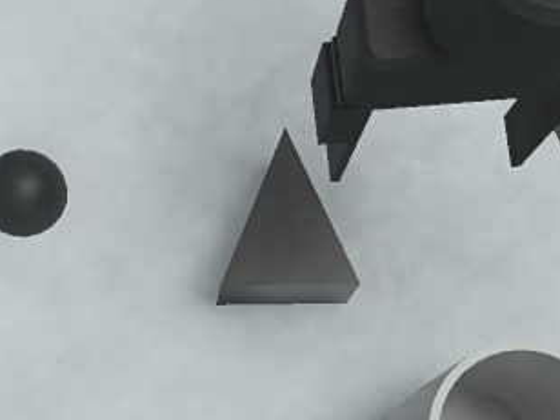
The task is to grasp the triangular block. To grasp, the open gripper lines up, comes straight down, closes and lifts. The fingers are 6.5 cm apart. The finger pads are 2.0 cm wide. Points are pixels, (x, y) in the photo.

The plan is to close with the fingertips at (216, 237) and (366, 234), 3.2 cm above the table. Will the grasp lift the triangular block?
Yes
